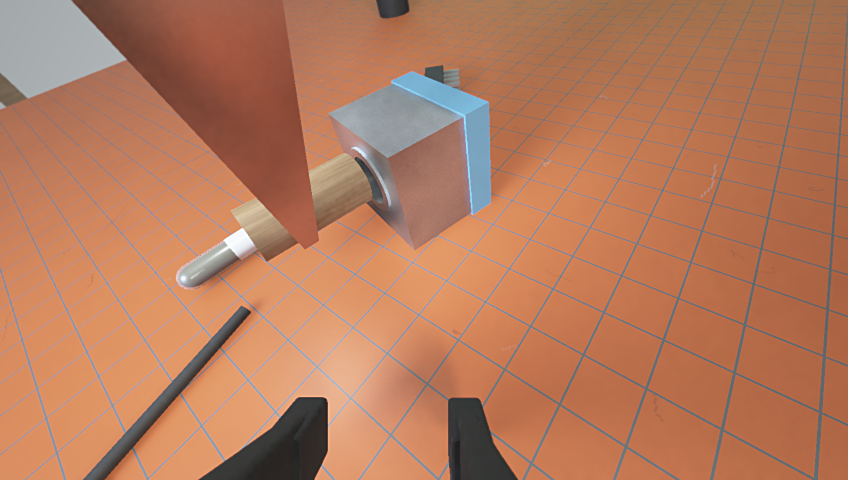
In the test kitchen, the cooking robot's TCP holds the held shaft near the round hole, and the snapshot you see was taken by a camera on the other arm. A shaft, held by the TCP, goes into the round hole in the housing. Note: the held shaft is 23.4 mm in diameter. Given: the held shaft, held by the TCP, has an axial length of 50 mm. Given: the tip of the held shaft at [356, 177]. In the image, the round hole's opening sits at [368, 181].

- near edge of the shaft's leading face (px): [364, 172]
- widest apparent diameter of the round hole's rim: 53 px
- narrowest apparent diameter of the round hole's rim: 13 px
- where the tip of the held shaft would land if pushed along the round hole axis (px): [365, 172]
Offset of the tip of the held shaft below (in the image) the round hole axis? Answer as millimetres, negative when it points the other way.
-4
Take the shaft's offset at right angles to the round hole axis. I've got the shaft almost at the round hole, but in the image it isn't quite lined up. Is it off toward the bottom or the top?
top
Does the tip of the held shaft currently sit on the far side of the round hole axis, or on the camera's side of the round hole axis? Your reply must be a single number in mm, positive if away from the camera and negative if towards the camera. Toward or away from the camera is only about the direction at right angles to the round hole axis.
-3
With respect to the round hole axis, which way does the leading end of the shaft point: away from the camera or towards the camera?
away
